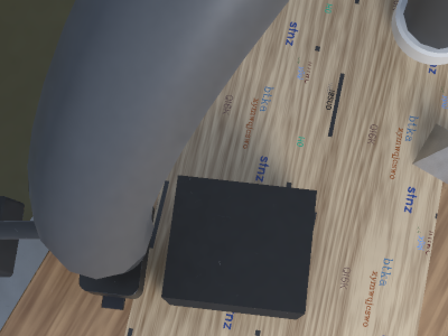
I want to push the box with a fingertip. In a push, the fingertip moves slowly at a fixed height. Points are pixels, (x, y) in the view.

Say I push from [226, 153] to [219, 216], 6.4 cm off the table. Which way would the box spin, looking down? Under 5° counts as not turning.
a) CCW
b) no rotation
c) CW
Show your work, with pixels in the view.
In the view, it goes mostly down.
The center of mass is at [239, 250]. Projected to the push's height, it's at [240, 245].
The push's line passes left of the center of mass.
Pushing down, left of the center of mass, turns it counterclockwise.
Answer: a
